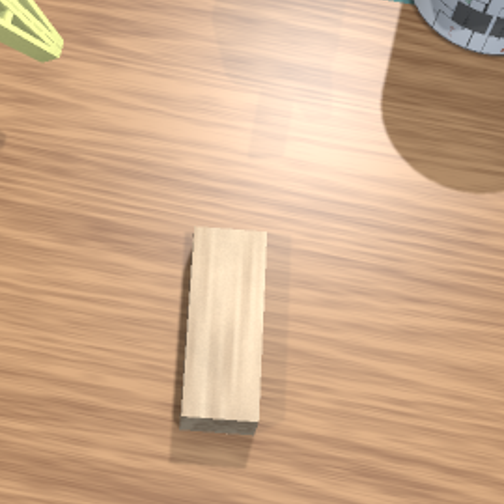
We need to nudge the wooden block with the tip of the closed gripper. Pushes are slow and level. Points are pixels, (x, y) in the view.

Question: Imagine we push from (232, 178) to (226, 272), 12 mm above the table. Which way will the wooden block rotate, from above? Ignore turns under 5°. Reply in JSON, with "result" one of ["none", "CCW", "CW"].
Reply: {"result": "none"}
